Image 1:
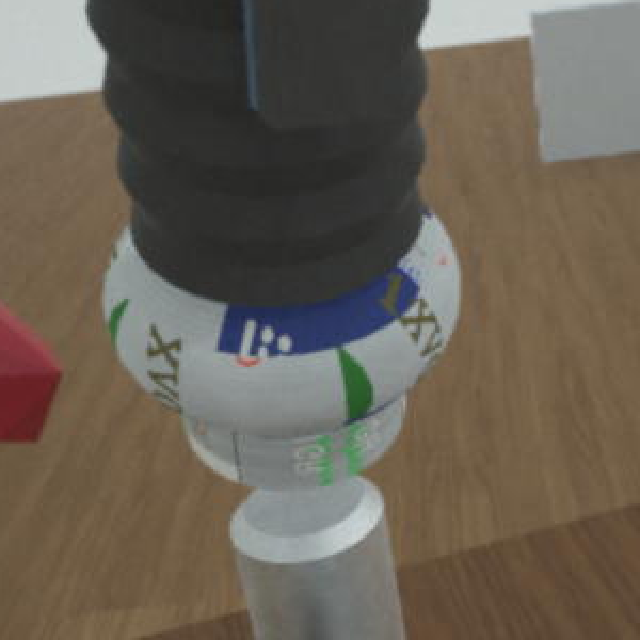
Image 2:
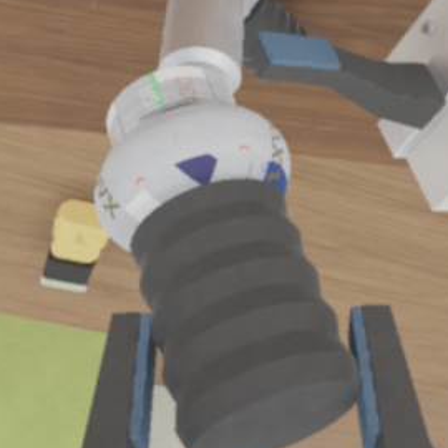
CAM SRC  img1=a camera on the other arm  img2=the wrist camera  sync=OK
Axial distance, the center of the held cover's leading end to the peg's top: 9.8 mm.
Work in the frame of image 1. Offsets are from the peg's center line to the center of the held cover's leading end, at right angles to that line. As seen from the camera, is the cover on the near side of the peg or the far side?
far

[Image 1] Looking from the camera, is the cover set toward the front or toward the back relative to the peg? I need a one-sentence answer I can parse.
It is set toward the back.

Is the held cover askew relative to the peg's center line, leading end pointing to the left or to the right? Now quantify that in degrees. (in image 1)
4° left

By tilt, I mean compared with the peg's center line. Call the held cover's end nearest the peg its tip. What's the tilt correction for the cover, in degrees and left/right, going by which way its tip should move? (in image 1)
4° right

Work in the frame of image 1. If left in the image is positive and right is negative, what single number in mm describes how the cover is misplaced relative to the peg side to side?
-1.2 mm

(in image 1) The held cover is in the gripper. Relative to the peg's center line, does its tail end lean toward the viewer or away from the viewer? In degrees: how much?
20° toward
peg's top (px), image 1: [303, 500]
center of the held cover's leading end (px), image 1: [295, 404]
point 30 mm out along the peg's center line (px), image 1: [256, 265]
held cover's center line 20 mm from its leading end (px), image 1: [284, 277]
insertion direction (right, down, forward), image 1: [0.12, 0.91, 0.40]
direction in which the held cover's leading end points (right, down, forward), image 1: [-0.03, 0.74, 0.67]
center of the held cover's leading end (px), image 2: [170, 111]
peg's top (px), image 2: [198, 83]
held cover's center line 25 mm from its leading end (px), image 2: [203, 210]
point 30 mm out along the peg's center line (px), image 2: [187, 202]
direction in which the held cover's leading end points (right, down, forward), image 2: [-0.31, -0.70, 0.65]
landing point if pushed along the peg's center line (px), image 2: [174, 76]
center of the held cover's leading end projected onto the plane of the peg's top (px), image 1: [308, 473]
